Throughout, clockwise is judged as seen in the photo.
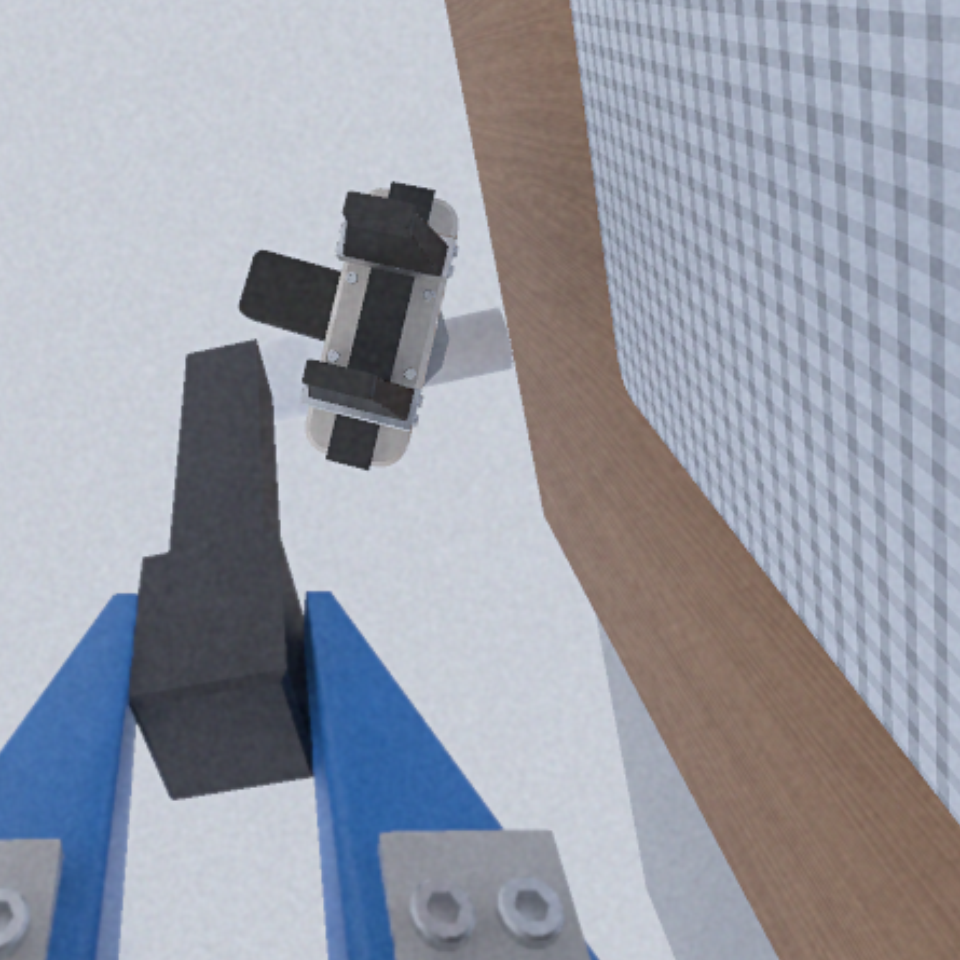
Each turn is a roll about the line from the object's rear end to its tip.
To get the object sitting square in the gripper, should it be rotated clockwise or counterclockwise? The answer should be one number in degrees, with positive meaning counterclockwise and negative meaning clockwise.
-14
